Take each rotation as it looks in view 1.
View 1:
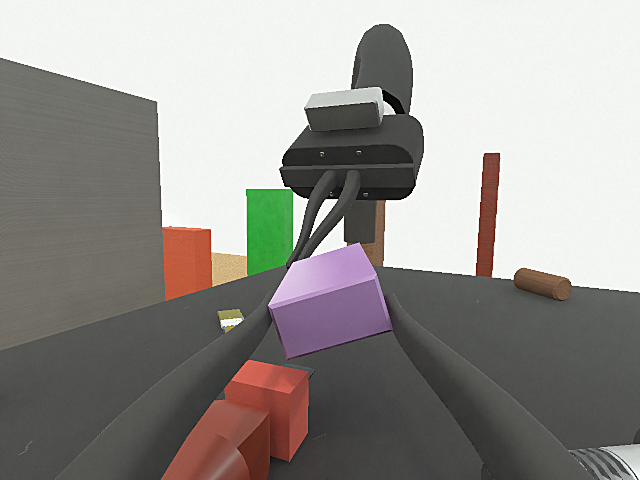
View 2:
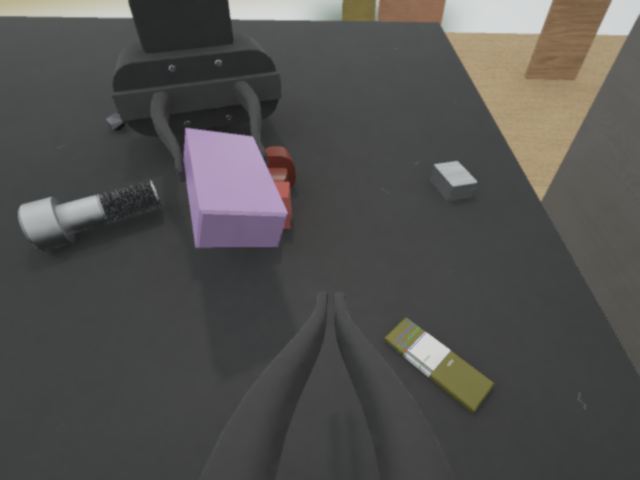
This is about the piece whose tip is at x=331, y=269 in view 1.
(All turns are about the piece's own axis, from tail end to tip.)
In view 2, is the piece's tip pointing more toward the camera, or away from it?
toward
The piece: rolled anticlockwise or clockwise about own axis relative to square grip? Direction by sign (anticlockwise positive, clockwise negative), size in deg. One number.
17.9
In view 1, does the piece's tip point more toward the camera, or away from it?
away
